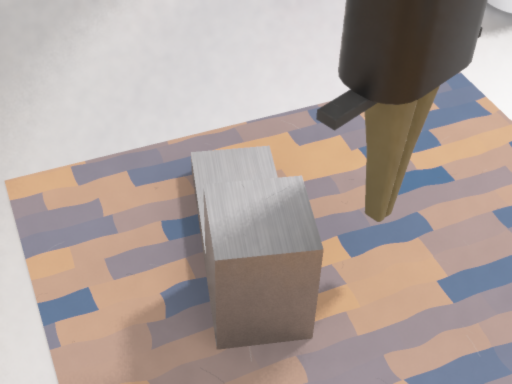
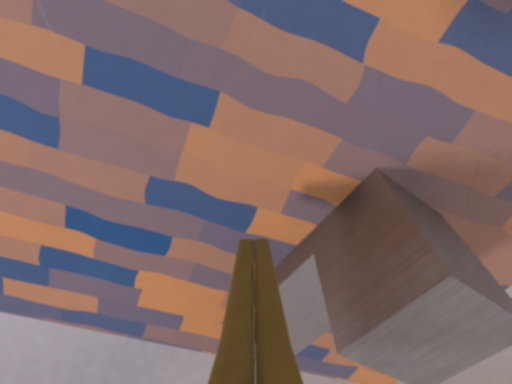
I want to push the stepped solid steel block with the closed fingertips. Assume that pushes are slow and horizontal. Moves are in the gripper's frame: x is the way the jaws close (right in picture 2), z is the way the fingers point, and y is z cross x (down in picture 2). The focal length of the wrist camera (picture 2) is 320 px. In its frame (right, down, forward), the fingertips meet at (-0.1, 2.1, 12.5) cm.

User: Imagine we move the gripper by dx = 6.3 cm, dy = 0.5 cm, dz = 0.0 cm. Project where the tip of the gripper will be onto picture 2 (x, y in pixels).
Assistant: (410, 253)

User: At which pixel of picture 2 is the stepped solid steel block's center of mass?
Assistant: (362, 283)

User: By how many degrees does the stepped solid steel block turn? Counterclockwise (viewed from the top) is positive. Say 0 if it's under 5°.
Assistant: -19

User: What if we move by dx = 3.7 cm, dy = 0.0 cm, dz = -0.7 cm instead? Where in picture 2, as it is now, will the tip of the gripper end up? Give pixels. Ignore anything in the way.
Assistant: (352, 258)

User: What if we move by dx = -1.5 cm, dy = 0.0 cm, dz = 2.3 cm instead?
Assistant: (220, 212)

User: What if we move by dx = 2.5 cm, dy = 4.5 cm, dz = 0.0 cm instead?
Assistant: (308, 317)

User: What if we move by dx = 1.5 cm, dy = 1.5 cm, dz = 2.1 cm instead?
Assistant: (285, 239)

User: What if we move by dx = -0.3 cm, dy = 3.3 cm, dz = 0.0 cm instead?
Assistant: (247, 301)
